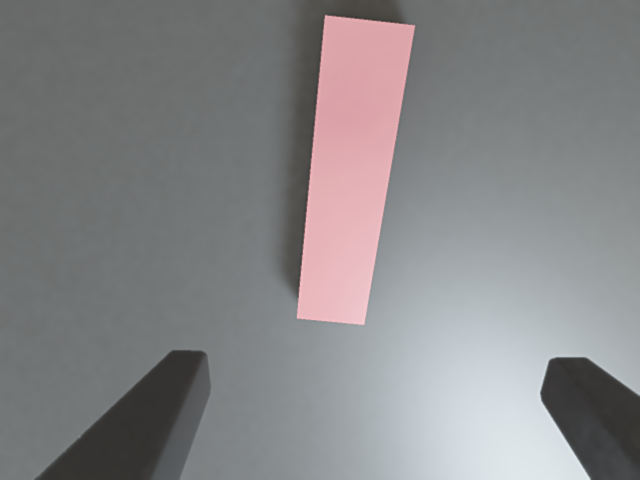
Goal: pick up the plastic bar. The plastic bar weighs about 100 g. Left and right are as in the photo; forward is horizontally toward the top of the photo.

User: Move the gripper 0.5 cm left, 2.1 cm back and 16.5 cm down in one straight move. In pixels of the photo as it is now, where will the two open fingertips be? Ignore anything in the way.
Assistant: (279, 206) and (391, 207)

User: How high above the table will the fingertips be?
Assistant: -0.7 cm

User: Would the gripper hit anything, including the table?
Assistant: Yes

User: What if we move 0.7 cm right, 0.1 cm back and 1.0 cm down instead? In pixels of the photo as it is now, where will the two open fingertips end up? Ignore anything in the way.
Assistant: (255, 344) and (555, 349)

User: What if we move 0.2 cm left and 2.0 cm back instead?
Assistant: (209, 445) and (514, 451)

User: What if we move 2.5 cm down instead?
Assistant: (235, 302) and (495, 306)
